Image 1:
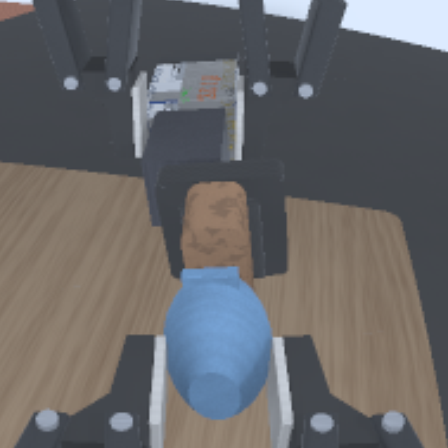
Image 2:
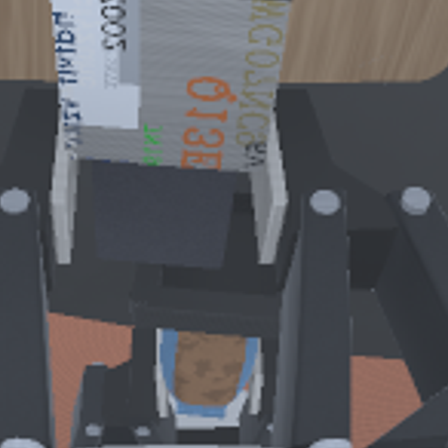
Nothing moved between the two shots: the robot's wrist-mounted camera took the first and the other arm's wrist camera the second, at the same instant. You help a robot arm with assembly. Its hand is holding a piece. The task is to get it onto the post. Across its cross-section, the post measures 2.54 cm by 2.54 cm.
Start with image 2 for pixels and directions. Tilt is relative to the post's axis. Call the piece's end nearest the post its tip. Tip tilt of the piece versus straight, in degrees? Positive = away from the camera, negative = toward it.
-2°
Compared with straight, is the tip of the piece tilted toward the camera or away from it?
The tip is tilted 2° toward the camera.
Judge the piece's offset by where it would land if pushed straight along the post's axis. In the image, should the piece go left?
Yes
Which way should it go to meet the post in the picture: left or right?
Left
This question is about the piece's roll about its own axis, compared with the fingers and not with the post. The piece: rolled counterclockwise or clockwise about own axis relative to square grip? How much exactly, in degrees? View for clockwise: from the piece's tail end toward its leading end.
7° counterclockwise
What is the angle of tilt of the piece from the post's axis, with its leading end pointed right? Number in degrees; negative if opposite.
-1
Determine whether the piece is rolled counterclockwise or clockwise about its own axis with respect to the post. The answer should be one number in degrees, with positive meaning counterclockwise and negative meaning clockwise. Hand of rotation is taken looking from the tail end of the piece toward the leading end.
1
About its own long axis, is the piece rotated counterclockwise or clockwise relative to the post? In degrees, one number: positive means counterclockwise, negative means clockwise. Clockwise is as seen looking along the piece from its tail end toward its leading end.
1
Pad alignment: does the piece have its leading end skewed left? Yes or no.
No
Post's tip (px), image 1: x=185, y=193
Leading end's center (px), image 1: x=225, y=211
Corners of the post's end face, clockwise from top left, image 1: x=140, y=162, x=220, y=158, x=226, y=224, x=151, y=226
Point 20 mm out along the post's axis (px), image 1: x=178, y=230
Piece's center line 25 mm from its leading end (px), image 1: x=223, y=264
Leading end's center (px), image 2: x=224, y=239
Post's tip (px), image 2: x=164, y=213
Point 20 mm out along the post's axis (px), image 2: x=161, y=263
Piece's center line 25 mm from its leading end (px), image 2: x=217, y=292
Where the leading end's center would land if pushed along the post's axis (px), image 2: x=228, y=215
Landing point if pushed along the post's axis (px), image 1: x=226, y=194
